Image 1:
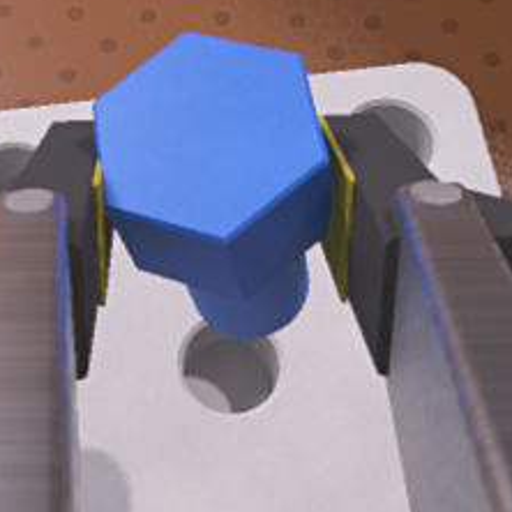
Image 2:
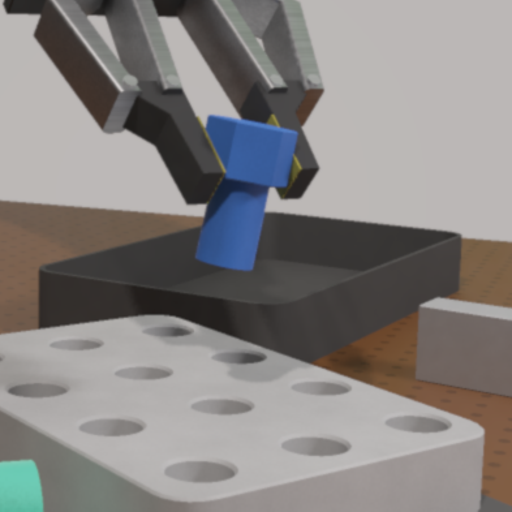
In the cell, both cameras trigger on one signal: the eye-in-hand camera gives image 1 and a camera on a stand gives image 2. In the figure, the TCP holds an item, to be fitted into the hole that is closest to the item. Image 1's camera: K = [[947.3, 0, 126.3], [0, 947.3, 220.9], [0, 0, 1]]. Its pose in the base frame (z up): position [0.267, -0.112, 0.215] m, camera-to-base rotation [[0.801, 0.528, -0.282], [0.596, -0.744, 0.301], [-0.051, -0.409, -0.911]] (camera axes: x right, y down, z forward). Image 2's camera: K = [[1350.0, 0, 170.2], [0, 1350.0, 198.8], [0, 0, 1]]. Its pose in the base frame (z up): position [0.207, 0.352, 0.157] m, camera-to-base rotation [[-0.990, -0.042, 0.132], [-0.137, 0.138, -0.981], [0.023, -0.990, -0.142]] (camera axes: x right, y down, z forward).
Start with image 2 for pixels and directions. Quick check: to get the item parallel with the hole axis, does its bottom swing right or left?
right

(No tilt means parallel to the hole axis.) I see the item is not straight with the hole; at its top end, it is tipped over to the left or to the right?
It is tipped to the right.

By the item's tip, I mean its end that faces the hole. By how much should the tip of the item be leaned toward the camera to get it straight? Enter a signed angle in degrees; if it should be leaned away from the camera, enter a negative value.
-3°

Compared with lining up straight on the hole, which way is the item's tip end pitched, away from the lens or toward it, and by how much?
Toward the lens, 3°

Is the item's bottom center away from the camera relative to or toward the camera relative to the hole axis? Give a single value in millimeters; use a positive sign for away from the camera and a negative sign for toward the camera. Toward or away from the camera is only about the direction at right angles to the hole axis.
-0.3

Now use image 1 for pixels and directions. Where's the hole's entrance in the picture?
[231, 364]

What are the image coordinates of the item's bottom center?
[249, 282]

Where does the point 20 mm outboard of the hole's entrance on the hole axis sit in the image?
[236, 333]

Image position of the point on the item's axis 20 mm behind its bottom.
[232, 225]

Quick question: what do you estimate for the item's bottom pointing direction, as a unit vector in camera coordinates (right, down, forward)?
[0.23, 0.44, 0.87]

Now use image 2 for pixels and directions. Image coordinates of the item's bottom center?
[223, 263]

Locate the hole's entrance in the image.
[221, 404]

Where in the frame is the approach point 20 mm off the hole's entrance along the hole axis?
[222, 343]

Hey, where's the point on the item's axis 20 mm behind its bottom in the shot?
[236, 200]

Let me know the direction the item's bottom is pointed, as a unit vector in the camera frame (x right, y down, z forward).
[-0.20, 0.98, 0.10]

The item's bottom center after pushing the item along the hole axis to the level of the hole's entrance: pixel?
[219, 404]

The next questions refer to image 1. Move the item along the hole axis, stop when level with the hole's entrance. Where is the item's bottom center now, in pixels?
[233, 364]
